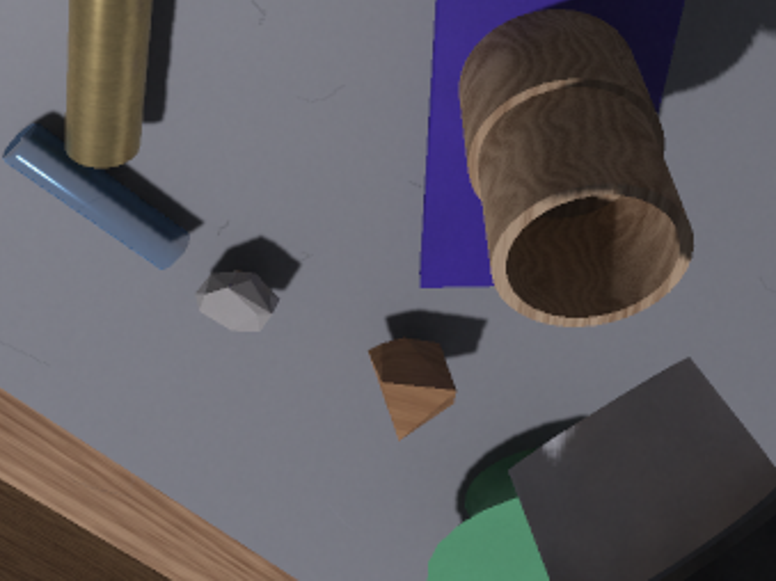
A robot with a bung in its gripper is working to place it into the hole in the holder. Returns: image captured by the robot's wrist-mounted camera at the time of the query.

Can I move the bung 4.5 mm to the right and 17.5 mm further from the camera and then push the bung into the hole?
No. Swing the bung's rear end 18° to the left and 30° nearer to the camera, pivoting on its leading end. Then make that move, and guide it straight in.
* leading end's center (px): (600, 413)
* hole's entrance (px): (593, 259)
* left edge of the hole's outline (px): (507, 279)
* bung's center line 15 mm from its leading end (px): (664, 526)
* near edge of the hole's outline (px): (579, 198)
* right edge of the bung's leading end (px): (689, 357)
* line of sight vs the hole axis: 49°
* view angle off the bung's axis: 88°
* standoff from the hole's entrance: 40.8 mm
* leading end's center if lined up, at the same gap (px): (649, 475)
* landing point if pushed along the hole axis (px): (551, 198)
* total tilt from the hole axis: 34°
